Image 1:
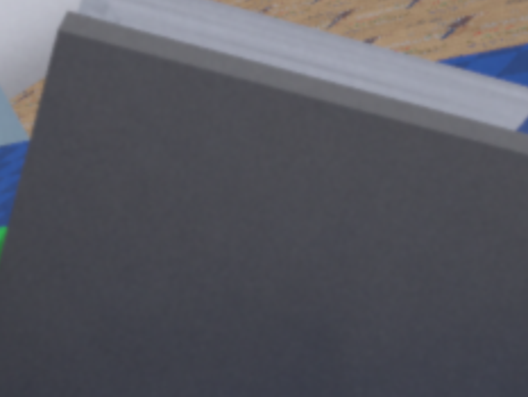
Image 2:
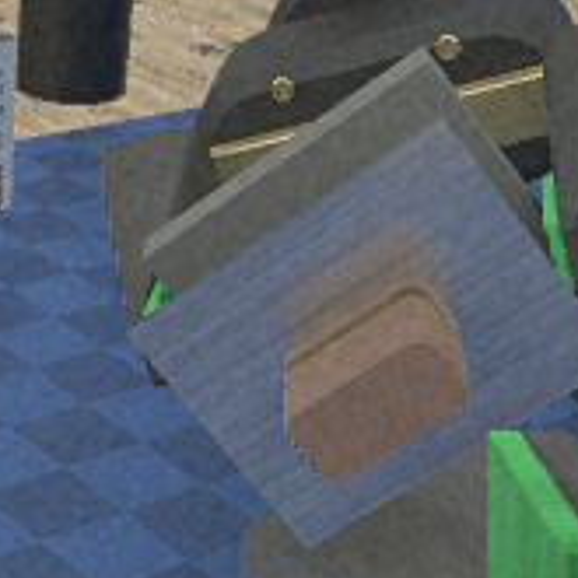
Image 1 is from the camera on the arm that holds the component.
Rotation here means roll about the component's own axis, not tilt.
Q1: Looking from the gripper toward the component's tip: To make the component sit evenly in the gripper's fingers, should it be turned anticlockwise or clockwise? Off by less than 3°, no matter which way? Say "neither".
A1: Anticlockwise
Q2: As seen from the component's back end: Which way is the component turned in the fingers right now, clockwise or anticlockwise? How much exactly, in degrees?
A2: Clockwise, 20.0°
